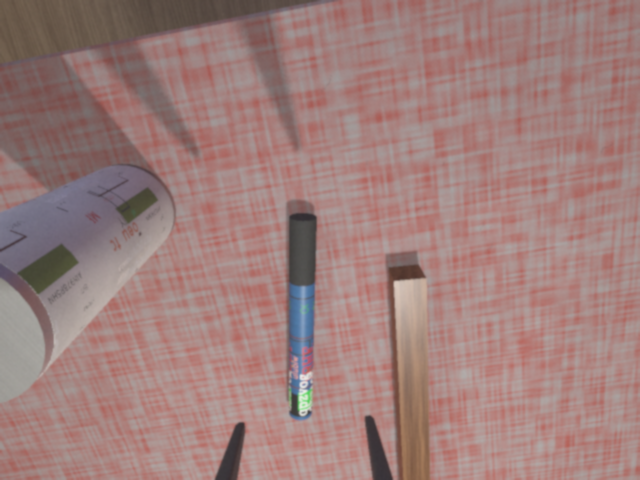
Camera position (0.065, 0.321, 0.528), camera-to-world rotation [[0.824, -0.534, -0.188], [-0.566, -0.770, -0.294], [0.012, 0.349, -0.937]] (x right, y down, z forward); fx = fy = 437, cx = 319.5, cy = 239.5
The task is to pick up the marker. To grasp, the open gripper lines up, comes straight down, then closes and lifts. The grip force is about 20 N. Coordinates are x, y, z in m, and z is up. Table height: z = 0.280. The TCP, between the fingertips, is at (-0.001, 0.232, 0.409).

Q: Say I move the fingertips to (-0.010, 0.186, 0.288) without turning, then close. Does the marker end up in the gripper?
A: No.
